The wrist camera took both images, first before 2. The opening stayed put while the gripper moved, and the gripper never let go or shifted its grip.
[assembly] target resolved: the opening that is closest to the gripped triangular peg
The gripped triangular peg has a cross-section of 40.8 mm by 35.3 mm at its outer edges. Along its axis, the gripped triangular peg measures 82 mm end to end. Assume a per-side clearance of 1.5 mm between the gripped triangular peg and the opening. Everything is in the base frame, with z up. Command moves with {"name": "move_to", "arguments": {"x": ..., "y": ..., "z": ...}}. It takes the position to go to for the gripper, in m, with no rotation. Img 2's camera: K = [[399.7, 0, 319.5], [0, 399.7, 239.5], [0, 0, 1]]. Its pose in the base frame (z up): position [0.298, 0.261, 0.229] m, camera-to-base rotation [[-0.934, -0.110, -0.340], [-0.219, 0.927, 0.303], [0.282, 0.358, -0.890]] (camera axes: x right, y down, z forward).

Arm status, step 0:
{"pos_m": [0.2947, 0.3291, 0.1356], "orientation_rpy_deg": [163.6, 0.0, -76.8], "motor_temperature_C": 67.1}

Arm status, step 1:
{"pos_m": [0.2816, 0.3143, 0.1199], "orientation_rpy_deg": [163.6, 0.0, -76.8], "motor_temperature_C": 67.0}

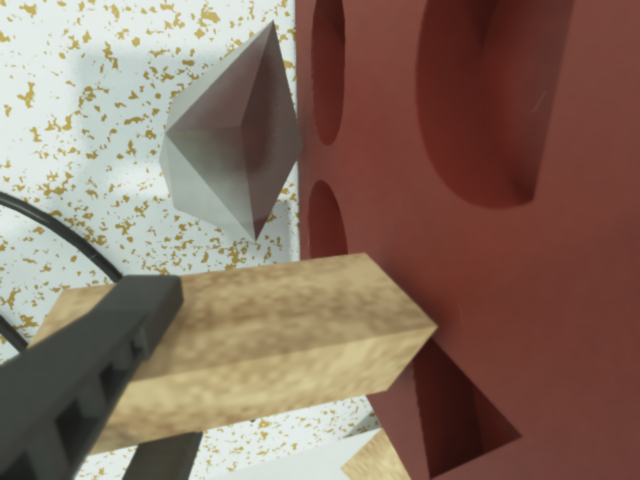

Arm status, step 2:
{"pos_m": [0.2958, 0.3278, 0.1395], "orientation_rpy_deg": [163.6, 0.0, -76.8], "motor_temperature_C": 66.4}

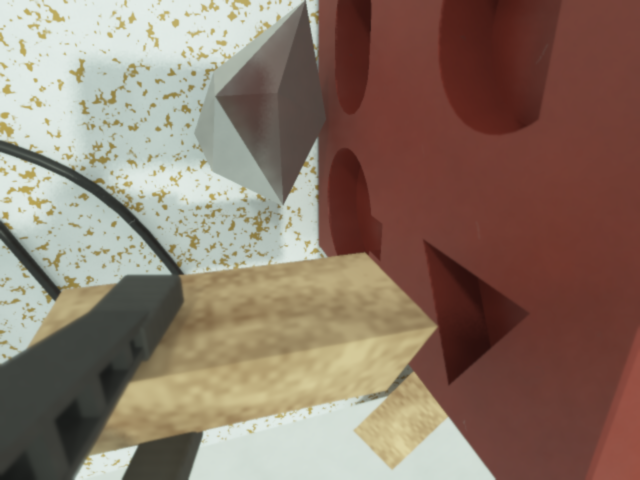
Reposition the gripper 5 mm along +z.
{"name": "move_to", "arguments": {"x": 0.2958, "y": 0.3278, "z": 0.1445}}
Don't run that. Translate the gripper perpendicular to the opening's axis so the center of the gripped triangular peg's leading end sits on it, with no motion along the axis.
{"name": "move_to", "arguments": {"x": 0.2958, "y": 0.3277, "z": 0.1402}}
